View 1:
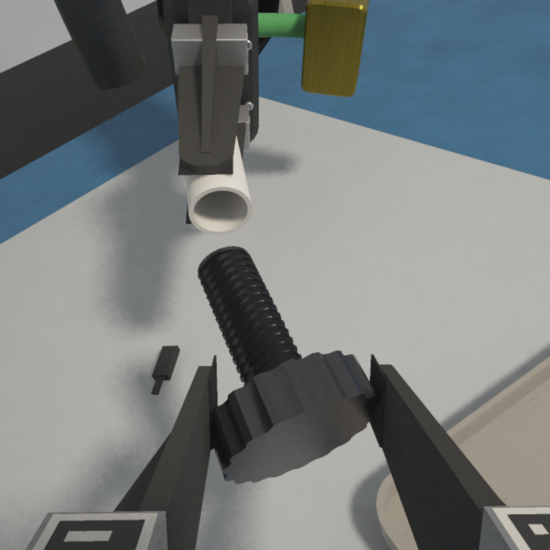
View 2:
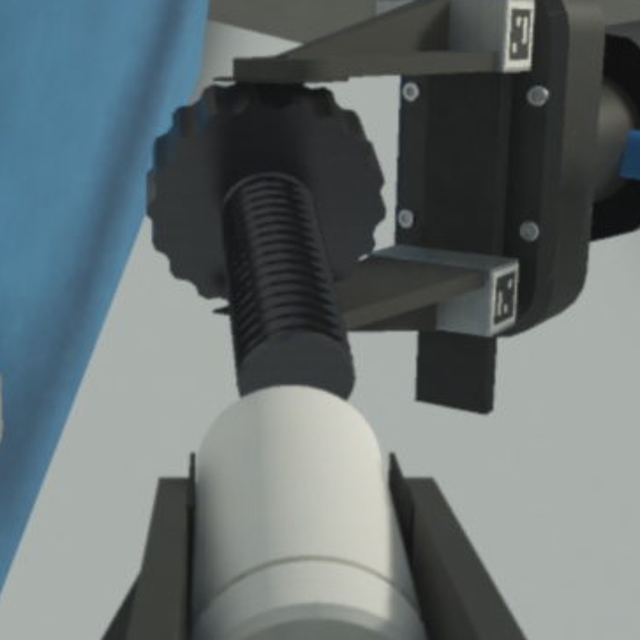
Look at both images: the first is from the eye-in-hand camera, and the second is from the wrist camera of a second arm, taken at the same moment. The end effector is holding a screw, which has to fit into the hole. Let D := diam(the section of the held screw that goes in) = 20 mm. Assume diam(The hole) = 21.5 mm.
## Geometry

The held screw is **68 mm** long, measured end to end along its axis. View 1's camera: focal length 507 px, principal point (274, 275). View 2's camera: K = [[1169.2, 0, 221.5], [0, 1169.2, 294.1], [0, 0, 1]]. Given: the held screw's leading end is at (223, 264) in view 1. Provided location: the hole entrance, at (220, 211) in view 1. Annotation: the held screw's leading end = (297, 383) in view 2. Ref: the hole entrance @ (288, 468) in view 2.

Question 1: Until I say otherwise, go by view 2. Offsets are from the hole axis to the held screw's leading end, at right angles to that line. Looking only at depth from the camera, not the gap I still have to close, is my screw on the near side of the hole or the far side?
It's on the far side.
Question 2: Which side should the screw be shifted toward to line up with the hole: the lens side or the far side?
the lens side
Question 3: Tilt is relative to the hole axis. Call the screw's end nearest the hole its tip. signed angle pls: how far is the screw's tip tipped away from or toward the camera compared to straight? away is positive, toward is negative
+13°
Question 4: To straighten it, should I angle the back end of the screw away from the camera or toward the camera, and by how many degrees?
Away from the camera, 13 degrees
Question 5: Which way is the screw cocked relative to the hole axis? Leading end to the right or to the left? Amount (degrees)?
2 degrees right
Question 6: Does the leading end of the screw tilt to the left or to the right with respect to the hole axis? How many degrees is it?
2 degrees right
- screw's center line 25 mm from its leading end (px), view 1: (249, 320)
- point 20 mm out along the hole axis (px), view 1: (226, 248)
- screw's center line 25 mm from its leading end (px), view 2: (281, 295)
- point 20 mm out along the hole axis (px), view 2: (281, 401)
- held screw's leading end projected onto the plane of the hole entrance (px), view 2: (310, 481)
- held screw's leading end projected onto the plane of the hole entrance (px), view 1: (214, 206)
